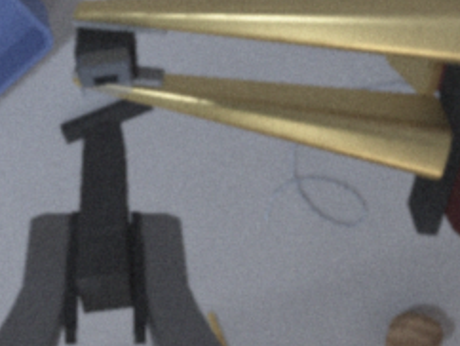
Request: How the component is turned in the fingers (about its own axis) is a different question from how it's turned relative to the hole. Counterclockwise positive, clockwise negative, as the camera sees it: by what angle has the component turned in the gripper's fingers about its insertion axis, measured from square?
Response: 9°

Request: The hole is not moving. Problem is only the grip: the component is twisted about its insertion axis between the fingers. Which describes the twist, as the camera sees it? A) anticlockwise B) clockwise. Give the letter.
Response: A
